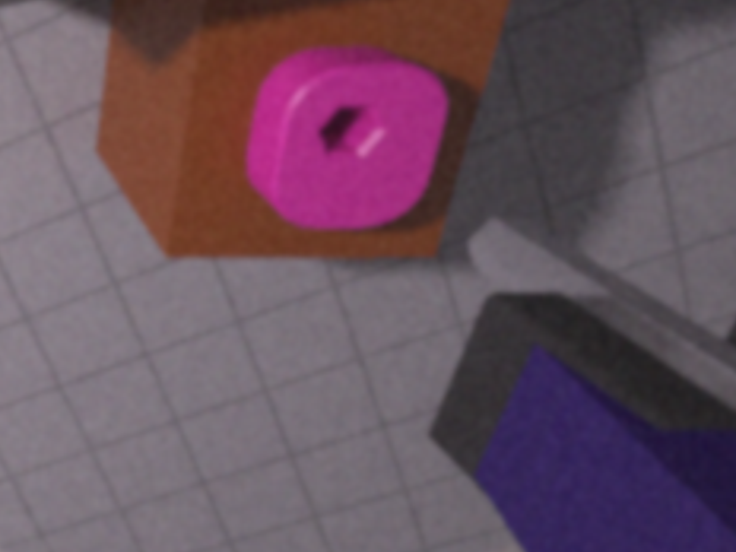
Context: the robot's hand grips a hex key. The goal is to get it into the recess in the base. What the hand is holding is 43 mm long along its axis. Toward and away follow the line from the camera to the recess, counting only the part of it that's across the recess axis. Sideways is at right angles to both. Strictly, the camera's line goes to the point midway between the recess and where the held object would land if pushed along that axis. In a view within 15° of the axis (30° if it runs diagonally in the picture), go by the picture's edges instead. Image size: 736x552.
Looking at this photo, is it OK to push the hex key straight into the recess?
No. Swing the hex key's rear end 6° to the near side, pivoting on its tip. Turn it 3° counterclockwise, as seen from its rear end. Shift the hex key 0.6 mm toward the top of the picture and 1.7 mm to the near side. Then push it straight in.
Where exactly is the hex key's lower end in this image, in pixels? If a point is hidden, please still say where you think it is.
(495, 239)
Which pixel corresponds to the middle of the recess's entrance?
(350, 131)
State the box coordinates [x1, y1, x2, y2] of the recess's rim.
[323, 109, 378, 153]
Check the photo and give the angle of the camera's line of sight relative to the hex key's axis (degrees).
46
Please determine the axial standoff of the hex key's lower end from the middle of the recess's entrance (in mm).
35.5
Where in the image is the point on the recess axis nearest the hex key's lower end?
(489, 229)
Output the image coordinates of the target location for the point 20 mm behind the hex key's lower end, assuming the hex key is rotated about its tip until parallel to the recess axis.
(614, 324)
